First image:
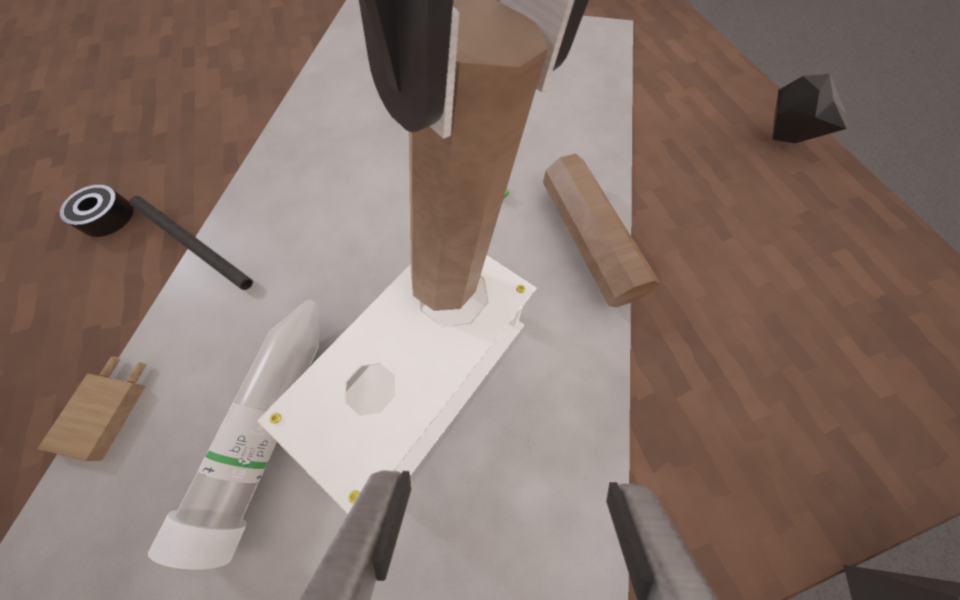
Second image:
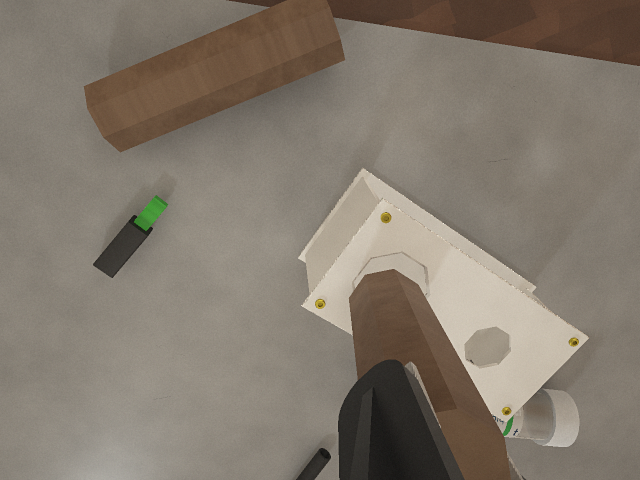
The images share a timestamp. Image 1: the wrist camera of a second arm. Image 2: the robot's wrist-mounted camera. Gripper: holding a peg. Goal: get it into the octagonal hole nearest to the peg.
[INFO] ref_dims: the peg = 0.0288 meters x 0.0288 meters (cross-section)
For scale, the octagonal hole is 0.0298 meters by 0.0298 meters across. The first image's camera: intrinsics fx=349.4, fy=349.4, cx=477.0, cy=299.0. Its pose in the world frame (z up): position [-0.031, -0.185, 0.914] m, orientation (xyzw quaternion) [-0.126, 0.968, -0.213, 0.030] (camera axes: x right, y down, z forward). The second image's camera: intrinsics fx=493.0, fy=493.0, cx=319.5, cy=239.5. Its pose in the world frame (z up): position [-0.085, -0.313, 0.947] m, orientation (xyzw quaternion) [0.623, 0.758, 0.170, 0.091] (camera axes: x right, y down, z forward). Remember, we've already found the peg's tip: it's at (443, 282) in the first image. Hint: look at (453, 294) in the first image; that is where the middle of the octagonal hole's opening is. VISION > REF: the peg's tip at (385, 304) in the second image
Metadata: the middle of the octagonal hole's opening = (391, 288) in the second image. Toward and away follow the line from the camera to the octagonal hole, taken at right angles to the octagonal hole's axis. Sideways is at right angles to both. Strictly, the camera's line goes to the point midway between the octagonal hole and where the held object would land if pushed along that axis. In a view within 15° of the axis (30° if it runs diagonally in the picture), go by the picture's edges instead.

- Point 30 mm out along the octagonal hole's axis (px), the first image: (448, 261)
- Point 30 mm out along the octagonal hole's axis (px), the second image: (408, 327)
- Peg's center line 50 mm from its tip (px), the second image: (403, 360)
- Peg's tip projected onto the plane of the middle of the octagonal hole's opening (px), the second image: (383, 298)
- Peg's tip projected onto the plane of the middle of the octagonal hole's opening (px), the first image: (444, 287)
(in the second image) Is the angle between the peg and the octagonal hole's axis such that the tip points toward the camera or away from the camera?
Away
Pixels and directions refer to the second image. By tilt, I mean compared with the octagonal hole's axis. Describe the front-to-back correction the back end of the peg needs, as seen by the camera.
Leaning away from the camera
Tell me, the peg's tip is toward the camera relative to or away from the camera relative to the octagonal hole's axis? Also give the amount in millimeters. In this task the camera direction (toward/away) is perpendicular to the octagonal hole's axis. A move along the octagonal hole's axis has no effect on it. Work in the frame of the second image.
Away, 3 mm
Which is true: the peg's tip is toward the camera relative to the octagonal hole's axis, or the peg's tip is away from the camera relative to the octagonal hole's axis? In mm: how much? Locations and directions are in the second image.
Away, 3 mm
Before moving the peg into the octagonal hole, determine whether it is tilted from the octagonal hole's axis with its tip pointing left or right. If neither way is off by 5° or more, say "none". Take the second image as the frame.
none
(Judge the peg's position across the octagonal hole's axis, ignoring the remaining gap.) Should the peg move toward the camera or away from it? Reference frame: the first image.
toward
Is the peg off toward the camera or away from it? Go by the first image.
away
